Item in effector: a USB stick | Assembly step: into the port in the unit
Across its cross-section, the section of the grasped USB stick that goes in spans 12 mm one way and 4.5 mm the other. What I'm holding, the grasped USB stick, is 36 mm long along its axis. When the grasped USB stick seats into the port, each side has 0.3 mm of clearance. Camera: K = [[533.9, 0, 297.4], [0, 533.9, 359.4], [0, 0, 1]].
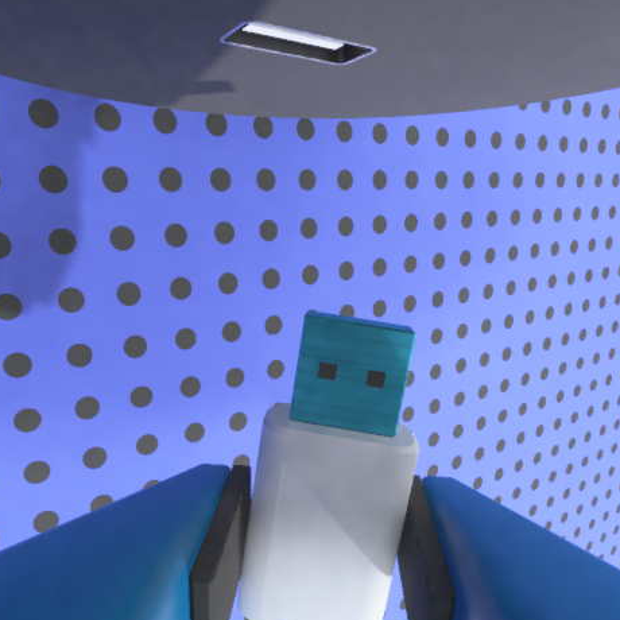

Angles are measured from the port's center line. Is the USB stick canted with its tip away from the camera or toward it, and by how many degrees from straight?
Tip away from the camera, 2°

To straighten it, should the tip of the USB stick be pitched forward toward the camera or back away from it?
The tip should be pitched forward toward the camera.

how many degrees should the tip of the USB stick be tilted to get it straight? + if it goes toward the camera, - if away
+2°

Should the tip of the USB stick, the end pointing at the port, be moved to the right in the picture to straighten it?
No

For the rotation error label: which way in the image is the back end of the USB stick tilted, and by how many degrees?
Left, 9°

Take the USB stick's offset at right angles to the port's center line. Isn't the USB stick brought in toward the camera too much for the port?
No

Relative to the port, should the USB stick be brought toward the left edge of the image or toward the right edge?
It should be brought toward the left edge.

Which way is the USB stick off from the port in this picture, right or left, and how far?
Right, 6.0 mm
